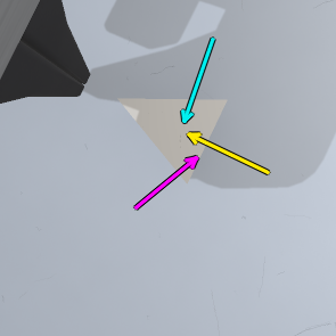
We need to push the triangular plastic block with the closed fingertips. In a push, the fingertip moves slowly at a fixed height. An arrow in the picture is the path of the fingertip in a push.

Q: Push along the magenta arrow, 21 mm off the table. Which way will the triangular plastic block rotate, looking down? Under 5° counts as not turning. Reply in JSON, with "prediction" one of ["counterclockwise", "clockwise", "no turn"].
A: {"prediction": "counterclockwise"}
